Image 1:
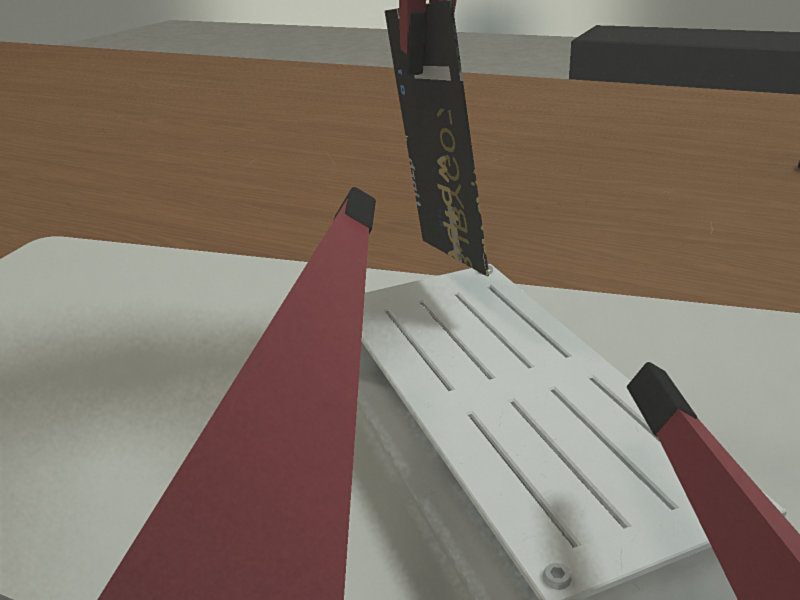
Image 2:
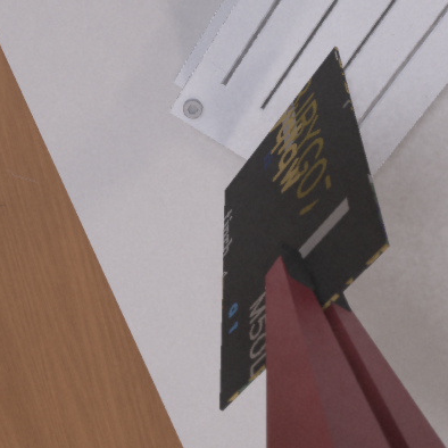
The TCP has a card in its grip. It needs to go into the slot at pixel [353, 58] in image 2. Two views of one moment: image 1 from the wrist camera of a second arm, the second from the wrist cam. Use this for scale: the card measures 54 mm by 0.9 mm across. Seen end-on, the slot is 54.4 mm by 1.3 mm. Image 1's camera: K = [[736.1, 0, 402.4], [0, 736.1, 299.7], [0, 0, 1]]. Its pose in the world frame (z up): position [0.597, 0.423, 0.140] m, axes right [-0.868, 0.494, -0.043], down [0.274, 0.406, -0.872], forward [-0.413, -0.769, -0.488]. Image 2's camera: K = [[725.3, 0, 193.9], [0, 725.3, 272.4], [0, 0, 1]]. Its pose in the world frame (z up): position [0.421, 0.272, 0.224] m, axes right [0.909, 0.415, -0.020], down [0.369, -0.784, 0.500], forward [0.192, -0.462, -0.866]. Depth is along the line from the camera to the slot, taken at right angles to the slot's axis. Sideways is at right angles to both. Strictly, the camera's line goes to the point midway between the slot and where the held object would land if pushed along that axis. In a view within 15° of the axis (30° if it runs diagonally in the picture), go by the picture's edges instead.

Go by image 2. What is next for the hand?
Tilt the card's tail end 5.9° right and 8.2° to the near side, pivoting on its leading end. Shift the card 0.0272 m right and 0.0023 m to the near side. Then push it straight in.
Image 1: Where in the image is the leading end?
(453, 257)
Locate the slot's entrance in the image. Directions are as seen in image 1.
(453, 336)
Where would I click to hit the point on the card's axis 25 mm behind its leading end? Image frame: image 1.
(442, 190)
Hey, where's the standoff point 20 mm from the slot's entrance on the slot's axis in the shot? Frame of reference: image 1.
(452, 284)
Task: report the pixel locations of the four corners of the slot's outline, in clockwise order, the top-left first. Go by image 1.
(421, 302), (424, 302), (491, 375), (488, 376)
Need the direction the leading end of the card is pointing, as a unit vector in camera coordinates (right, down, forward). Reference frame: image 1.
[0.17, 0.91, 0.37]
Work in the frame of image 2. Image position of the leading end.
(277, 123)
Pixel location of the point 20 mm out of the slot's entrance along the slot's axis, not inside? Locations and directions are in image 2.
(366, 76)
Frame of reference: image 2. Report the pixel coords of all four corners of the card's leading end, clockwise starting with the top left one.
(331, 49), (334, 51), (229, 187), (227, 186)
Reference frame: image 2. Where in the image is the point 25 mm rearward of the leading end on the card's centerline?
(281, 170)
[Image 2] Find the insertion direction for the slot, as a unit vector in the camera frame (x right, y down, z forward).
[0.02, -0.50, 0.87]
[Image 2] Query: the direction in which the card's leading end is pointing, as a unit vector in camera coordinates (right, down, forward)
[0.05, -0.64, 0.77]
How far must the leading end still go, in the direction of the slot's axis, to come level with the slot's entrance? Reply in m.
0.0167 m
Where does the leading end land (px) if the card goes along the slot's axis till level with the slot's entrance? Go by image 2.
(272, 106)
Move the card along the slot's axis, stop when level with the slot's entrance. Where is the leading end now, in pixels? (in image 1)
(453, 297)
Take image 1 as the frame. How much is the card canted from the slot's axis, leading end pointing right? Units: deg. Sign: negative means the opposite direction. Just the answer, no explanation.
+7.6
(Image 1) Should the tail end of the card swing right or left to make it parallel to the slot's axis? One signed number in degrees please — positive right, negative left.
+7.6
